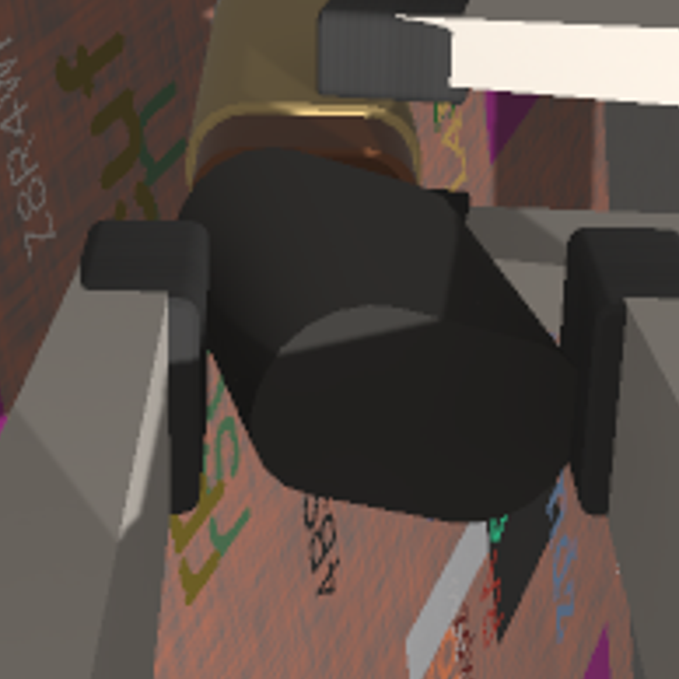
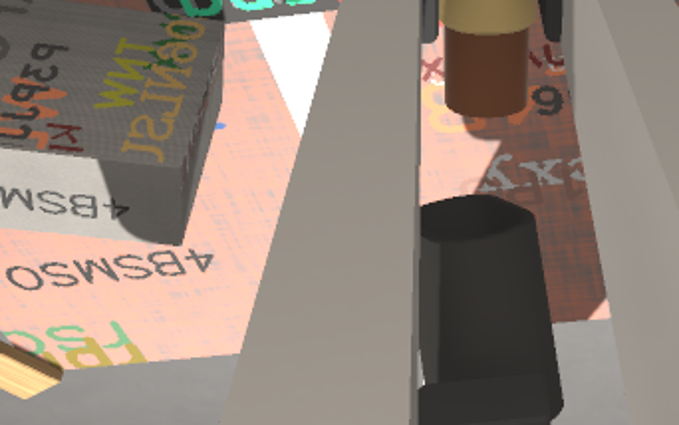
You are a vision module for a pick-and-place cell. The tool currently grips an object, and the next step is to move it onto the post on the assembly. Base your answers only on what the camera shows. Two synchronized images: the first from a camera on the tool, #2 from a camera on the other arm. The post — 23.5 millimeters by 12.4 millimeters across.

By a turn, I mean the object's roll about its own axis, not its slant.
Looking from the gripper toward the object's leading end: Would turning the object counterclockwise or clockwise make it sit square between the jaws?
Counterclockwise
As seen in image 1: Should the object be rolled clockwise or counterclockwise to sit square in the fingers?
Counterclockwise
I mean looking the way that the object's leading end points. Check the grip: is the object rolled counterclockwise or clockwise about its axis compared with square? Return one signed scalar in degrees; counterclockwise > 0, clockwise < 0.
-22.2
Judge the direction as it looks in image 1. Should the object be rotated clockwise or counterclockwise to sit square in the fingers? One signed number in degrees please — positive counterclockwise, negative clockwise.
22.2
